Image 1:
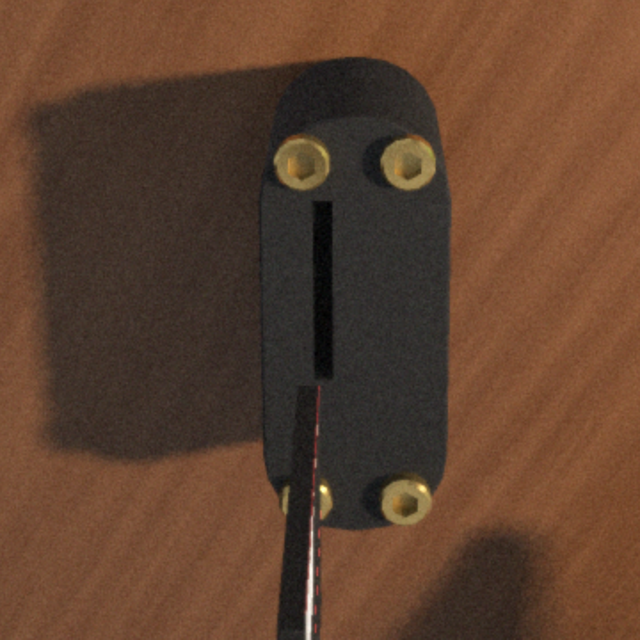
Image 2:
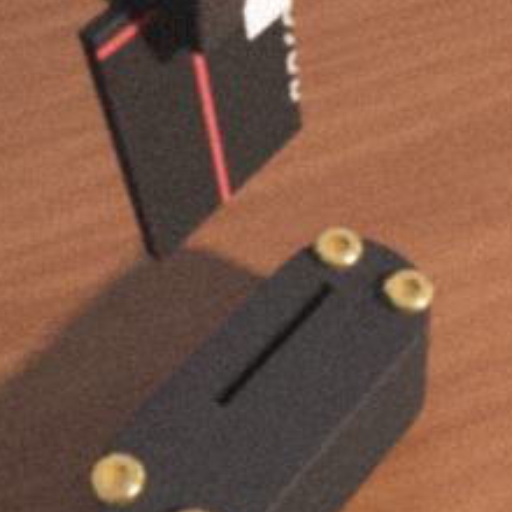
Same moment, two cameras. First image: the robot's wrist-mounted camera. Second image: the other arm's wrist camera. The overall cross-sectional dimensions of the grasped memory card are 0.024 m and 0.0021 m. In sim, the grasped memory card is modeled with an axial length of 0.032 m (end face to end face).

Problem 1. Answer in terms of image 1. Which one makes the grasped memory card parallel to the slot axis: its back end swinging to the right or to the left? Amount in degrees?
0°
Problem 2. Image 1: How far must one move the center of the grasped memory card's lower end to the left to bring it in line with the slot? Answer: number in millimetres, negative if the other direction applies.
-0.1
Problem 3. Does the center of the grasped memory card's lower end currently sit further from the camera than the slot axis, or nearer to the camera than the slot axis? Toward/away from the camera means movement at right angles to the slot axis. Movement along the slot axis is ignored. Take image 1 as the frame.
further
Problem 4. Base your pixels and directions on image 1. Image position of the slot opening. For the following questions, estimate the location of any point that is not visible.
(322, 291)
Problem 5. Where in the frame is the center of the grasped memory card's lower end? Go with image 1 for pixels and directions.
(309, 495)
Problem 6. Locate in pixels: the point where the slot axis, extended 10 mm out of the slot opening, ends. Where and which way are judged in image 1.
(320, 332)
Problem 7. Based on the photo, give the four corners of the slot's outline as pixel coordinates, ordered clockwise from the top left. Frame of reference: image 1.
(312, 200), (332, 200), (333, 379), (313, 379)
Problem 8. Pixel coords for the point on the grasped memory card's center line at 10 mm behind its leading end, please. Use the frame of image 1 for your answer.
(305, 566)
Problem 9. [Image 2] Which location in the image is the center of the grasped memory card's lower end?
(227, 190)
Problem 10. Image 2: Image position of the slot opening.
(275, 341)
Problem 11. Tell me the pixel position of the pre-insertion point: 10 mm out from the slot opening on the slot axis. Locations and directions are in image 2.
(268, 302)
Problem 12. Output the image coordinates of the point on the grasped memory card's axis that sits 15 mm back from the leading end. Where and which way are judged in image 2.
(209, 95)
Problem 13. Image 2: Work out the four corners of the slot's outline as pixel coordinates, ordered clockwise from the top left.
(322, 279), (335, 288), (224, 407), (210, 397)
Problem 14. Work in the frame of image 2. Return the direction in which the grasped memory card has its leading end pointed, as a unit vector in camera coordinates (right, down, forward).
[0.00, 0.53, 0.85]
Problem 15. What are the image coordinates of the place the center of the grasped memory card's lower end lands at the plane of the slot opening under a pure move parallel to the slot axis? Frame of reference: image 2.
(259, 354)
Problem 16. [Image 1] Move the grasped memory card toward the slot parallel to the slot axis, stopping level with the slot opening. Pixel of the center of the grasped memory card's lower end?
(321, 313)
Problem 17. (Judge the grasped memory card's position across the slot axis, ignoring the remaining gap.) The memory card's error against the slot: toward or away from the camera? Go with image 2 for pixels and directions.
Toward
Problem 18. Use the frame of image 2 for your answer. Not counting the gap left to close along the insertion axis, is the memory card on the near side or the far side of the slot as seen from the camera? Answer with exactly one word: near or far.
near
